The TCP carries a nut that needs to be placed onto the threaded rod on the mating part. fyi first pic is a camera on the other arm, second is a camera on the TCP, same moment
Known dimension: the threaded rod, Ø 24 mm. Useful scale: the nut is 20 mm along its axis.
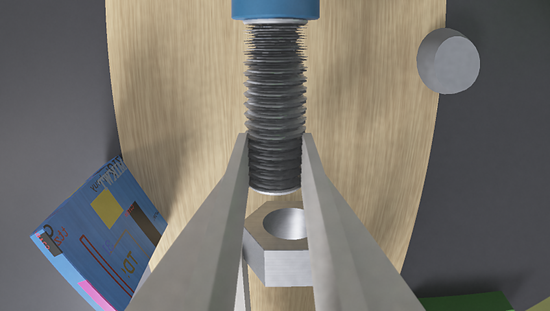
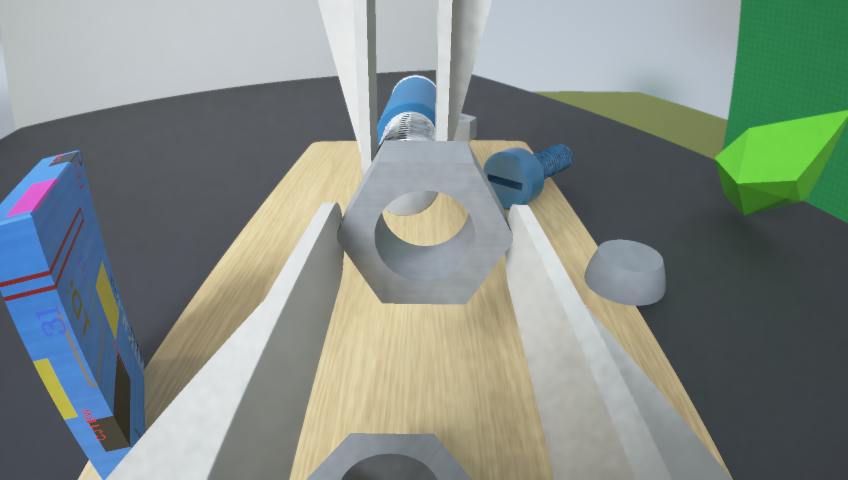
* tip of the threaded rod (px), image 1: [275, 182]
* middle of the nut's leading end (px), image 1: [290, 222]
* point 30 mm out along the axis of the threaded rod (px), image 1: [275, 241]
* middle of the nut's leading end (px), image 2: [425, 206]
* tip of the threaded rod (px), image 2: [404, 183]
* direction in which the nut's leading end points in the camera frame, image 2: [0.01, -0.44, 0.90]
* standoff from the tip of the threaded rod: 19.7 mm
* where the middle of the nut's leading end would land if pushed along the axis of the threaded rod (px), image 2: [425, 183]
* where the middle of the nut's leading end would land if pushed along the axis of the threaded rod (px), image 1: [292, 182]

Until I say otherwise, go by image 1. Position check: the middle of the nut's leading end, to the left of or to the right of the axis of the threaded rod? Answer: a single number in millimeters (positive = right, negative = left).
6.8

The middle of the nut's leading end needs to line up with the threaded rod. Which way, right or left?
left

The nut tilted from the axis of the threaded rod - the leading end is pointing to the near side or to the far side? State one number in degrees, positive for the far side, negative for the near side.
0

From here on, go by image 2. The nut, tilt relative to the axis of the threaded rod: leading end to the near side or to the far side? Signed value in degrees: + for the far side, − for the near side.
0
